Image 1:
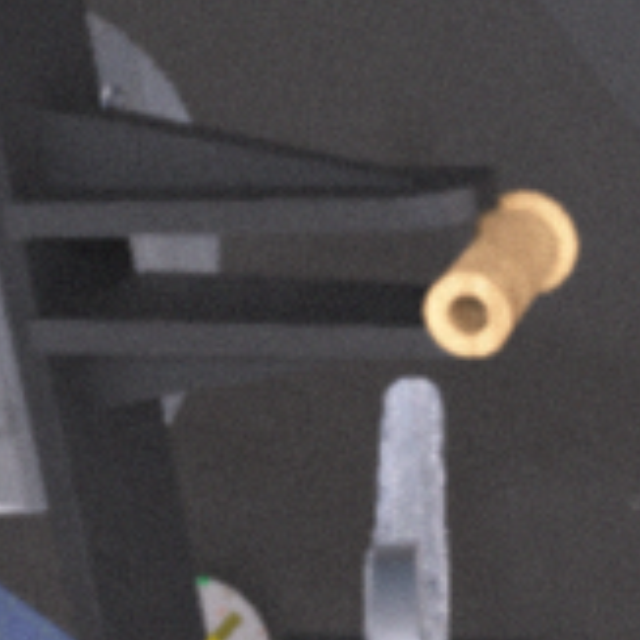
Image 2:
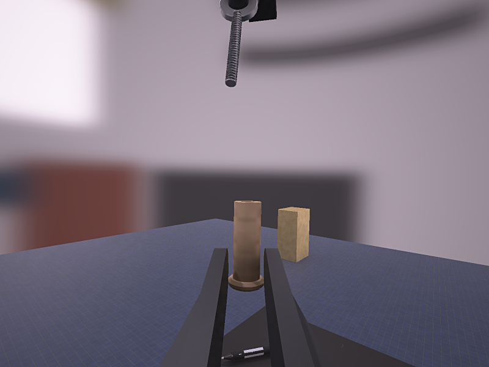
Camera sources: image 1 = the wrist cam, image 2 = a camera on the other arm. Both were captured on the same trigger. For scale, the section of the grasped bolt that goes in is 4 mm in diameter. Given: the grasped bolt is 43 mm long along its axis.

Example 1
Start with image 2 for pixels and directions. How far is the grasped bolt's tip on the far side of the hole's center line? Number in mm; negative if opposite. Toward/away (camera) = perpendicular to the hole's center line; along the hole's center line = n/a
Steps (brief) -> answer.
Image 2: tip at (230, 83), hole at (247, 201)
Image 1: tip at (412, 402), hole at (467, 315)
Let g be the gap along the axis, d the offset away from image 2's camera, and s the offset to the right in image 2
s ≈ -6.3 mm
In image 2 it looks 39.5 mm out along the axis: 1.0 g + 0.06 d = 39.5
In image 1 it looks 7.1 mm out along the axis: 0.41 g - 0.66 d + 0.62 s = 7.1
Solving: g = 39.0 mm, d = 7.6 mm
So: 7.6
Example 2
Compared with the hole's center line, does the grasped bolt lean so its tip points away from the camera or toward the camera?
toward
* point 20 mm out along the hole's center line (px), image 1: (406, 393)
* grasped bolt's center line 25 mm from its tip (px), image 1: (409, 584)
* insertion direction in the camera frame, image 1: [0.33, -0.27, 0.91]
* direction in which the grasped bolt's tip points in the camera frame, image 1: [0.05, -0.28, 0.96]
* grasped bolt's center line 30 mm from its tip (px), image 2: (237, 16)
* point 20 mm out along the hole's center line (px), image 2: (249, 136)
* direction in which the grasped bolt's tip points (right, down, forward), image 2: [-0.07, 0.95, -0.29]
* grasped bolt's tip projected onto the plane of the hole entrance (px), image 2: (228, 199)
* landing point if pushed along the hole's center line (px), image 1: (535, 242)
